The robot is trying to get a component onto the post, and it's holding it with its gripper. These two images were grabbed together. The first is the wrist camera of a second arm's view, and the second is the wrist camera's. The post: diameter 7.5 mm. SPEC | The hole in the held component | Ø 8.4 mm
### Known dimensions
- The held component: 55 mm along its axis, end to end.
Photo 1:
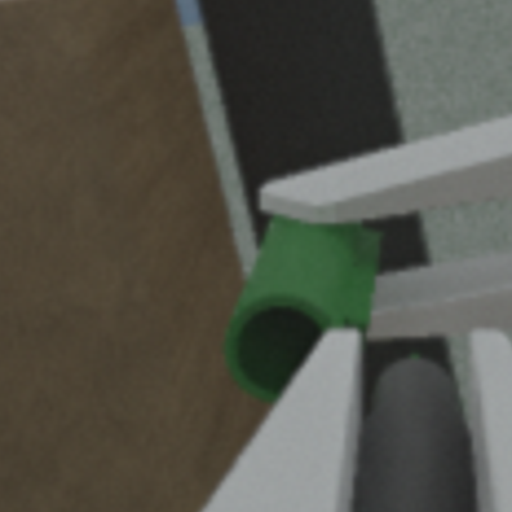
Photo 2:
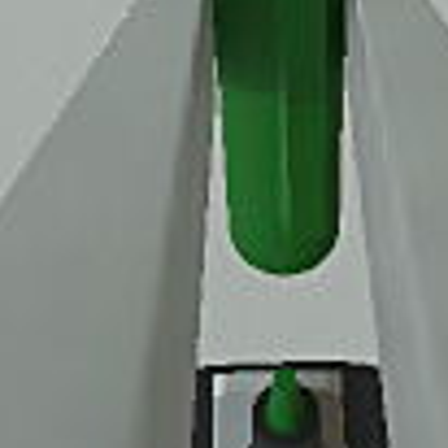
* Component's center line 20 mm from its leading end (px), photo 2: (281, 118)
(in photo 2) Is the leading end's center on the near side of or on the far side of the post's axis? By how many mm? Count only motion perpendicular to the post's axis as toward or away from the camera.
Far side, 12.1 mm
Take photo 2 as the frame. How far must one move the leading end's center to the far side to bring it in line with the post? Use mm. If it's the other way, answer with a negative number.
-12.1
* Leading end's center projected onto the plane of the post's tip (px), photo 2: (285, 260)
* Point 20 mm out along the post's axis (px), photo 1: (414, 312)
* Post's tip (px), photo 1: (414, 369)
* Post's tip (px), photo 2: (285, 379)
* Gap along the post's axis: 7.3 mm
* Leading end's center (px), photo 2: (284, 225)
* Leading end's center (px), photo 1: (281, 349)
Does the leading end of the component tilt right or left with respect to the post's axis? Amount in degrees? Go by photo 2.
0.0°
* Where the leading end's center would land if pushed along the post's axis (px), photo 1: (275, 372)
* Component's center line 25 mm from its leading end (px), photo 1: (300, 285)
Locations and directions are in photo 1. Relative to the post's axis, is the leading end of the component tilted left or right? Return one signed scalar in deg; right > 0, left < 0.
-0.4
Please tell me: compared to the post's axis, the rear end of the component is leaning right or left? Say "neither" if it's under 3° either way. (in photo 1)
neither
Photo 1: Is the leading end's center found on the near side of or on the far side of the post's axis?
Far side
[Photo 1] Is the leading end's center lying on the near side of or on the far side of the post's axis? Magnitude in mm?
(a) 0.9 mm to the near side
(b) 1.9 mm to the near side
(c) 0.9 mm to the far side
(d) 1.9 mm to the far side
d
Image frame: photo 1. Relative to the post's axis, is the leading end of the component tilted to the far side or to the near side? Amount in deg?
0.0°
